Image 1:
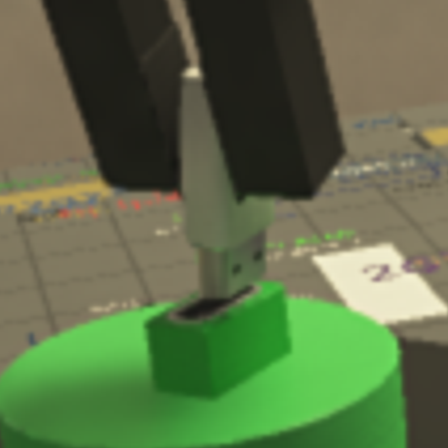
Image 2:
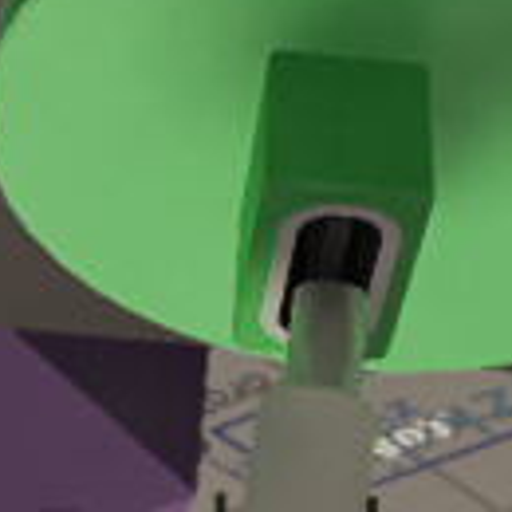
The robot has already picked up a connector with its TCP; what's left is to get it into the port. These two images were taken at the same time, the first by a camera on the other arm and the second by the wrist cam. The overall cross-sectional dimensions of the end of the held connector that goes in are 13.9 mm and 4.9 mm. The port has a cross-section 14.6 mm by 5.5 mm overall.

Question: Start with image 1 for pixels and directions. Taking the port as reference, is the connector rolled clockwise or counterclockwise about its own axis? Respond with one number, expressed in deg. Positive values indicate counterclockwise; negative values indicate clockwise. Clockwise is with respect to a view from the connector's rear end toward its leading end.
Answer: +7
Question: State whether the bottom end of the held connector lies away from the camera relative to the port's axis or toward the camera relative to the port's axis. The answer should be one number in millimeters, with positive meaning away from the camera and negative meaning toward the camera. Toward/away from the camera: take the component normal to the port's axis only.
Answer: +5
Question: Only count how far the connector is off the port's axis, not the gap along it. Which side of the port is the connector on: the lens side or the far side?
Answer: the far side
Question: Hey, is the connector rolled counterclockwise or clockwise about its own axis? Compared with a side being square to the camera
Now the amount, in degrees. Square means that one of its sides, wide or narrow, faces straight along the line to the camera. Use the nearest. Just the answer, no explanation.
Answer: clockwise, 30°
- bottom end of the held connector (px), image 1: (233, 284)
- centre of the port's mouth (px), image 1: (214, 301)
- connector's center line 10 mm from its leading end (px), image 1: (230, 213)
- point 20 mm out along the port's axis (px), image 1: (193, 154)
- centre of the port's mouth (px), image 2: (328, 279)
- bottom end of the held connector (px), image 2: (330, 334)
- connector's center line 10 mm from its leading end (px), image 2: (311, 487)
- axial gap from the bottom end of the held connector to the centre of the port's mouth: 0 mm
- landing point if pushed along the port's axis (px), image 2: (330, 327)
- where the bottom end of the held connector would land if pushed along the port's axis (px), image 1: (233, 287)
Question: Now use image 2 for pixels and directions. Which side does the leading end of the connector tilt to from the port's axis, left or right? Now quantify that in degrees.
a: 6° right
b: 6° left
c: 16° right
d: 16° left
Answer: a
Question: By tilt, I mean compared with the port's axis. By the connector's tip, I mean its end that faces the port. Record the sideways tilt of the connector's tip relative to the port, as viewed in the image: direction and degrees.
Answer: Right, 6°
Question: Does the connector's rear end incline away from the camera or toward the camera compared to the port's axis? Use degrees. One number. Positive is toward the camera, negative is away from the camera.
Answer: -1
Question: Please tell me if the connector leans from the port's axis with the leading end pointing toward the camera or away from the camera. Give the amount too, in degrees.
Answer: toward, 1°
